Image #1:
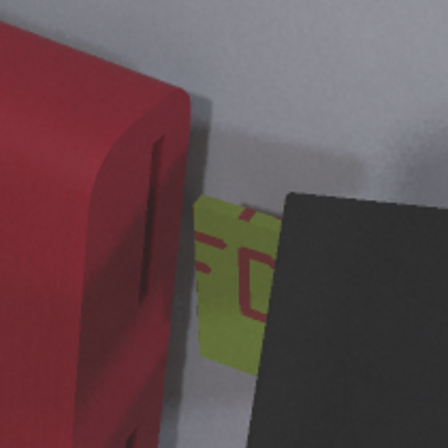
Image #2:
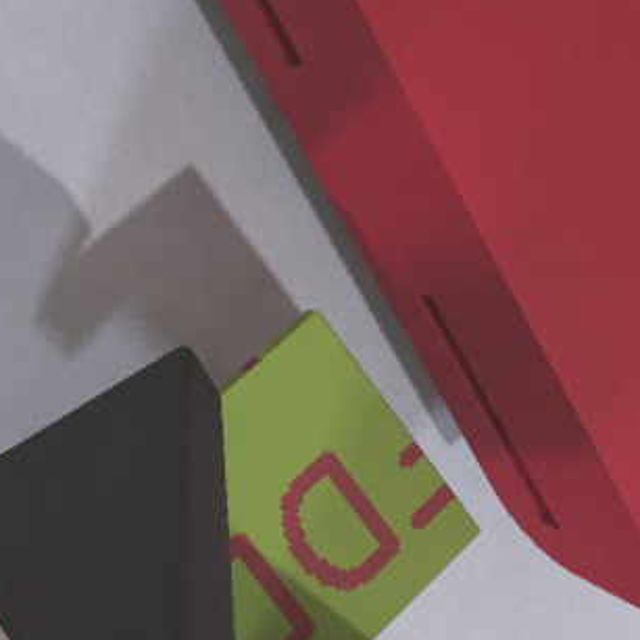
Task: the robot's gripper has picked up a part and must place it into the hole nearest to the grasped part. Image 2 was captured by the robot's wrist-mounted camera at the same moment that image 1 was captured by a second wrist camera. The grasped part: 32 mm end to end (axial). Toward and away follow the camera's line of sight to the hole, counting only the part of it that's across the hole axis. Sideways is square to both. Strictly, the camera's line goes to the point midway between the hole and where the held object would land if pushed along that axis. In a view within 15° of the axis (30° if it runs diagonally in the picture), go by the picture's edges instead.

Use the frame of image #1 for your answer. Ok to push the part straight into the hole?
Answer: Not yet. Tilt the part's tail end 4 degrees toward the bottom of the picture and 4 degrees away from the viewer, pivoting on its leading end. Twist it 5 degrees clockwise, as seen from its tail end. Shift the part 3.7 mm toward the top of the picture and 3.3 mm toward the viewer. Then slide it straight in.
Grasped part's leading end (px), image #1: (199, 276)
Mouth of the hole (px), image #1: (151, 222)
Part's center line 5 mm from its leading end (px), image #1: (234, 288)
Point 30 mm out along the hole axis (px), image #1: (367, 312)
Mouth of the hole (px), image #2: (488, 413)
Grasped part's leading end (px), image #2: (396, 420)
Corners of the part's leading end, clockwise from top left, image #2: (308, 307), (318, 309), (482, 530), (469, 525)
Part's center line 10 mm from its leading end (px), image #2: (309, 501)
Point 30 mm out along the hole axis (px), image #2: (212, 637)
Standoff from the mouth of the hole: 7.6 mm
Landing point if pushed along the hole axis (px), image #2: (463, 367)
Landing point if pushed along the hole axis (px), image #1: (148, 254)
